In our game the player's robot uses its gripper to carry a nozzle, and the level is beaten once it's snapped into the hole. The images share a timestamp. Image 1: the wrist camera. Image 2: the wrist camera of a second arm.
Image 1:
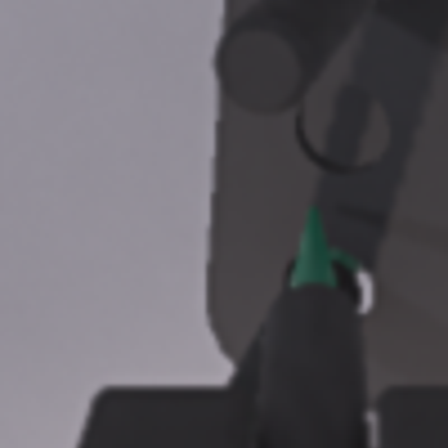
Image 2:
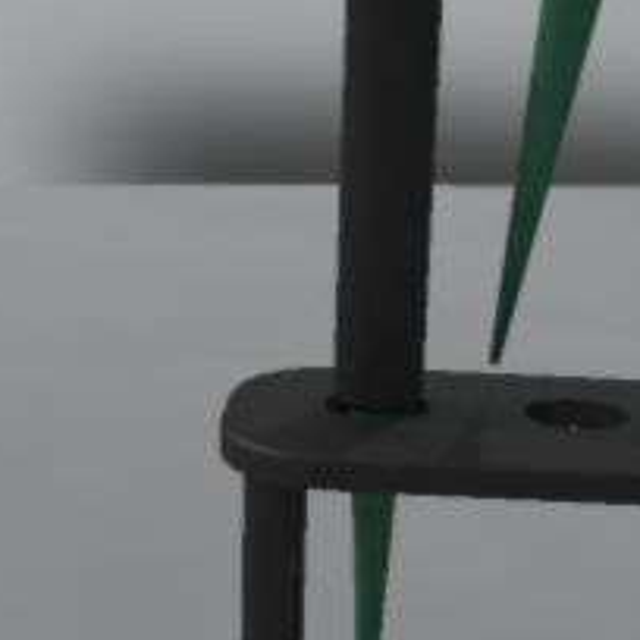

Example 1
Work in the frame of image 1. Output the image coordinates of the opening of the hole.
(342, 129)

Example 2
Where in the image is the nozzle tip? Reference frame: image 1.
(313, 211)

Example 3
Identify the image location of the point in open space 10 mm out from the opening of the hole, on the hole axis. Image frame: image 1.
(323, 158)

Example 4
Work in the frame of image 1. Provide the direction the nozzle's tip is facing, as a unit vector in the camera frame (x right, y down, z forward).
[0.00, -0.29, 0.96]

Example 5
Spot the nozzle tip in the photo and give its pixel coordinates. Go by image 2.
(494, 362)

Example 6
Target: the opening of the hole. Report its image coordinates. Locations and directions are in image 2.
(576, 413)

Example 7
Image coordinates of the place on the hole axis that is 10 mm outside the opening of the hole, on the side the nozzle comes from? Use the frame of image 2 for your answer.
(584, 317)

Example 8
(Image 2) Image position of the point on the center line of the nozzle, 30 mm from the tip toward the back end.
(555, 76)

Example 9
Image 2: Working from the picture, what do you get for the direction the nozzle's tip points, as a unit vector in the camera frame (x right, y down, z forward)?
[-0.15, 0.81, 0.57]

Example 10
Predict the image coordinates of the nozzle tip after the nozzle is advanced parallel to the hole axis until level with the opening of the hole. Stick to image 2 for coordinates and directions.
(491, 405)

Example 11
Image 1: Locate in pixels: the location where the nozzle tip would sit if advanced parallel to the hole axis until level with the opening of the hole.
(322, 197)

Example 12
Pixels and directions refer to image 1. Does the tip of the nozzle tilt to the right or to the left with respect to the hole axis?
left

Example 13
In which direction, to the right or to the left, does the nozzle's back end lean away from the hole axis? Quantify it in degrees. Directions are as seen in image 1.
right, 13°

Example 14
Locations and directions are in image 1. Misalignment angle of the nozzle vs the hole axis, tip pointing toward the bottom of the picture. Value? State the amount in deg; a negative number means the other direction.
6

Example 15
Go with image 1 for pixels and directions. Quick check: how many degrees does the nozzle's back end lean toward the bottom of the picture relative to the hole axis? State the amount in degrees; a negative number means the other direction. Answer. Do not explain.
-6

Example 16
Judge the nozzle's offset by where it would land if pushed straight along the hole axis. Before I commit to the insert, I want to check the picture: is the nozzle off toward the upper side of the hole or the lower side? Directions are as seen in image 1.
It's off toward the lower side in the picture.

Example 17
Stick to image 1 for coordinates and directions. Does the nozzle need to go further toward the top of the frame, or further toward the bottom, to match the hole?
Further toward the top

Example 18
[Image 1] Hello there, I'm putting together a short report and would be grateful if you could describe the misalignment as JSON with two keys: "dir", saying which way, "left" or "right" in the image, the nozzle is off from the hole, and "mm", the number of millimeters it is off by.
{"dir": "left", "mm": 2.3}

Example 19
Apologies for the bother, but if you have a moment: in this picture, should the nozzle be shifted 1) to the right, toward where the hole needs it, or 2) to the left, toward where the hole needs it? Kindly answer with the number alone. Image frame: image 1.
1

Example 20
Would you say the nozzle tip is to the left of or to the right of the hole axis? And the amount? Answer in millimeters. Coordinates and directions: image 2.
left, 8.7 mm

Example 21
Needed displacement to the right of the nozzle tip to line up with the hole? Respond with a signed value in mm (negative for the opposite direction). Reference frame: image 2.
8.7

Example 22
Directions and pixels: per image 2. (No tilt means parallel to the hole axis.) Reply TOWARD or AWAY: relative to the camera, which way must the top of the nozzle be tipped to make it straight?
AWAY
